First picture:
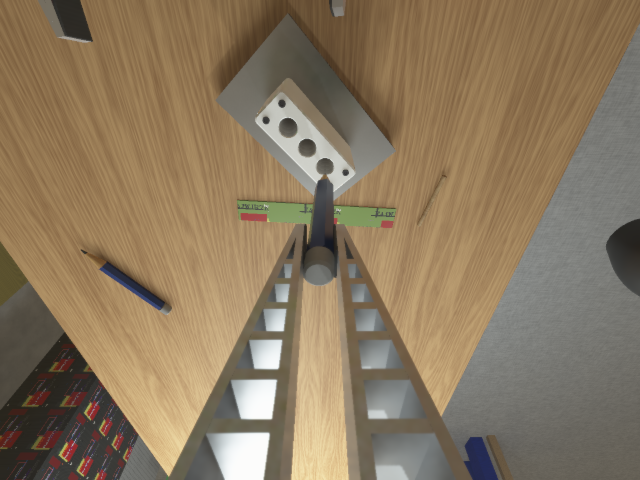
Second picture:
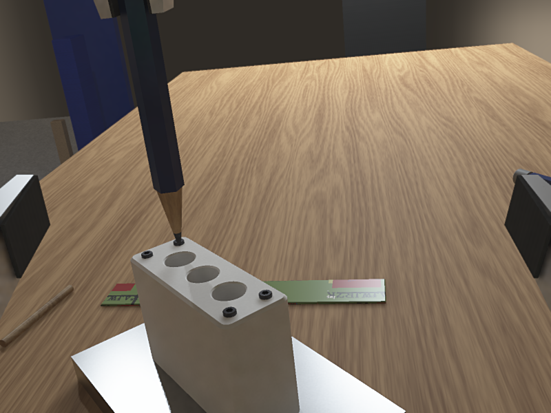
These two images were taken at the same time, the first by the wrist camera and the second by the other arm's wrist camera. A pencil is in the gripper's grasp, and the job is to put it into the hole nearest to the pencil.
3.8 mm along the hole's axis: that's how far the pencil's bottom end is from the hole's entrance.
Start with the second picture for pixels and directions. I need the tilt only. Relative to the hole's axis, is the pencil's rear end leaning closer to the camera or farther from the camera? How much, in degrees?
6° closer
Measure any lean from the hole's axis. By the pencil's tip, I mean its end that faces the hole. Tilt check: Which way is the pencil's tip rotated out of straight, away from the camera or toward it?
The tip is rotated 6° away from the camera.
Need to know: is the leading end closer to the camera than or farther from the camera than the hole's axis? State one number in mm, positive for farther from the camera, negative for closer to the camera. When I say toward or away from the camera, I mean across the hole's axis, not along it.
3
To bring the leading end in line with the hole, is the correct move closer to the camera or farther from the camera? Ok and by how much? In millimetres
3 mm closer
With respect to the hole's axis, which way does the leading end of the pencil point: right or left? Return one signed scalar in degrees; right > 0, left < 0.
0
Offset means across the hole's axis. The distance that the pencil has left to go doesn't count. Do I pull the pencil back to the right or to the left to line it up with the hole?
left
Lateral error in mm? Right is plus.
1 mm
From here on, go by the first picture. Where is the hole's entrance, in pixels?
(325, 166)
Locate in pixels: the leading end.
(325, 173)
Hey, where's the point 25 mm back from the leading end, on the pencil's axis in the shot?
(324, 188)
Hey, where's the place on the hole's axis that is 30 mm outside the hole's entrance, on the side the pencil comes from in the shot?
(325, 188)
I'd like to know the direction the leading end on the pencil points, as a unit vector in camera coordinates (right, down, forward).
[0.03, -0.50, 0.87]
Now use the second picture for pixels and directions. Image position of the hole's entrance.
(179, 259)
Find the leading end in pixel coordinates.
(179, 245)
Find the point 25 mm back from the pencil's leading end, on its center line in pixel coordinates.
(168, 181)
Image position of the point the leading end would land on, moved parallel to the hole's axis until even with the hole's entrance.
(181, 254)
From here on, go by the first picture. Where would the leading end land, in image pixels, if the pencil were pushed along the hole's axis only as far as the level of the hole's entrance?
(325, 171)
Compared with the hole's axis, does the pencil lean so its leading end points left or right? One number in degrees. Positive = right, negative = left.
2
